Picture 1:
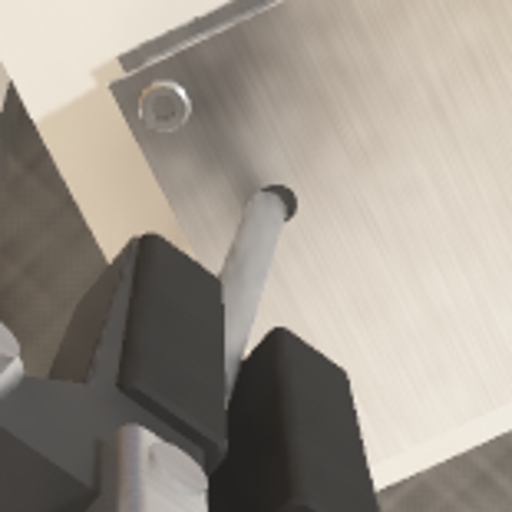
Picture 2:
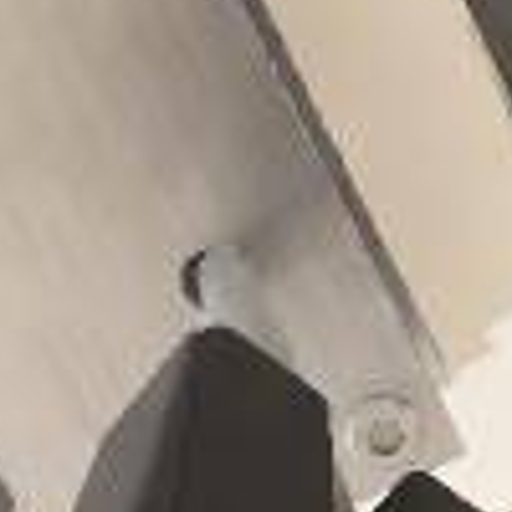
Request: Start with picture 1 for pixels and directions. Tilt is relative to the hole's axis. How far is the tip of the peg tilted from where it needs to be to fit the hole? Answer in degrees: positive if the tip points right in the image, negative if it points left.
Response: +8°
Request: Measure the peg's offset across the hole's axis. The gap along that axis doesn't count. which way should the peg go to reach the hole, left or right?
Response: right
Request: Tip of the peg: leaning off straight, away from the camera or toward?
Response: Away
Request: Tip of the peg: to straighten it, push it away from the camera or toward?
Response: Toward
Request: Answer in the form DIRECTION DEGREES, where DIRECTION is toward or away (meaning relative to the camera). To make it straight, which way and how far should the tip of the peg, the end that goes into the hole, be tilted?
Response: toward 2
